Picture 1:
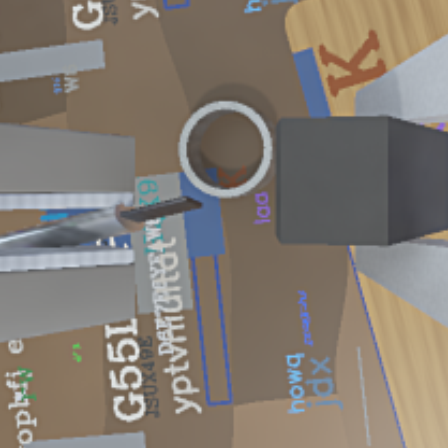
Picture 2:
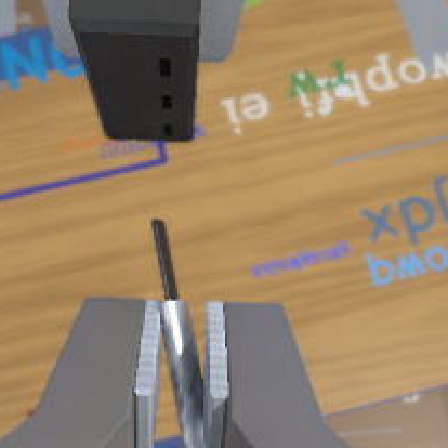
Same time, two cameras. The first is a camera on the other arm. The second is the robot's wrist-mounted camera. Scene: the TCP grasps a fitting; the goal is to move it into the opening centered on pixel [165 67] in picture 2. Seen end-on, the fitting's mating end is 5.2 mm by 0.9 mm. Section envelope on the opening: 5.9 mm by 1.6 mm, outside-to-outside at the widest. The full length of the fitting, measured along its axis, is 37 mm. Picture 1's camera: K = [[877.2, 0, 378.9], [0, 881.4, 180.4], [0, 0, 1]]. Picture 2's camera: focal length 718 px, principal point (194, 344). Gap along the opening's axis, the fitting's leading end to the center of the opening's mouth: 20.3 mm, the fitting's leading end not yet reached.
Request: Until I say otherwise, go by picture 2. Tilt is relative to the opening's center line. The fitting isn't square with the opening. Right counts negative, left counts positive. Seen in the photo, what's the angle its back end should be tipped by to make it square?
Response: 13°

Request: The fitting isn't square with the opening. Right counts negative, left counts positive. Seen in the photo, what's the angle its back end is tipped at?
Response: -13°

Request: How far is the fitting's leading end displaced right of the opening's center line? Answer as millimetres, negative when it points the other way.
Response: -0.1

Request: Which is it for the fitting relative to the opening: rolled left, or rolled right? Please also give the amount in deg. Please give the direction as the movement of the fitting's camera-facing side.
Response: Hard to tell from this view: probably between 35° left and 6° left. A closer look or another angle would help.

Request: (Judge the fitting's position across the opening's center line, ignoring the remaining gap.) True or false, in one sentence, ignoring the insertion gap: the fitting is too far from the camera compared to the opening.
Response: True, it is too far from the camera.

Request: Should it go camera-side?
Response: Yes.

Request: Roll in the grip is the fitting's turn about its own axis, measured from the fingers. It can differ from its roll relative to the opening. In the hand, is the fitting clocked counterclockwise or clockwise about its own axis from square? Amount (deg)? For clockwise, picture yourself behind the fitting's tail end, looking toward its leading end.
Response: Unclear from this view: somewhere between 6° clockwise and 23° counterclockwise. I'd look again from closer, or from another side.

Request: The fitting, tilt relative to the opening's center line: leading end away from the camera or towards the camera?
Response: towards

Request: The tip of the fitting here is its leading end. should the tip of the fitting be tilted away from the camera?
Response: yes

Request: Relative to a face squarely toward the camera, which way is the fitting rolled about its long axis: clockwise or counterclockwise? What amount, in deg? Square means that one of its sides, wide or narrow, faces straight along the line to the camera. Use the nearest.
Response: Hard to tell from this view: probably between 8° clockwise and 21° counterclockwise. I'd look again from closer, or from another side.
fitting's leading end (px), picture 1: (194, 201)
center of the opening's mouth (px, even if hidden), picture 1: (300, 206)
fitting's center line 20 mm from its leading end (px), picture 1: (91, 226)
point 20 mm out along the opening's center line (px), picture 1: (176, 205)
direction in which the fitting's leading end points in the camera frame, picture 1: [0.92, -0.21, -0.33]
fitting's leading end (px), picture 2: (158, 220)
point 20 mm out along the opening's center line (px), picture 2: (159, 207)
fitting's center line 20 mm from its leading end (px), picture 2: (182, 353)
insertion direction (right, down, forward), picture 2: [0.04, -1.00, 0.06]
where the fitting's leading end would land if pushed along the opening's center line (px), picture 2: (163, 86)
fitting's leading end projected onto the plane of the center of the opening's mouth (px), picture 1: (315, 202)

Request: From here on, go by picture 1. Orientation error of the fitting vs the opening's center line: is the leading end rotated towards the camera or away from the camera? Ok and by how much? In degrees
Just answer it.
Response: towards, 4°

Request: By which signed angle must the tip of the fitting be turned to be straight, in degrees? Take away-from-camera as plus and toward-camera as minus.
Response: +4°

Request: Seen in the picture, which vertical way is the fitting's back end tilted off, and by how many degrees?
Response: Down, 12°

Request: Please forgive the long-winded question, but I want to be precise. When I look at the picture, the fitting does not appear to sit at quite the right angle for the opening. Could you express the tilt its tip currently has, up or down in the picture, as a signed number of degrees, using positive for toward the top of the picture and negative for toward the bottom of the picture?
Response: +12°
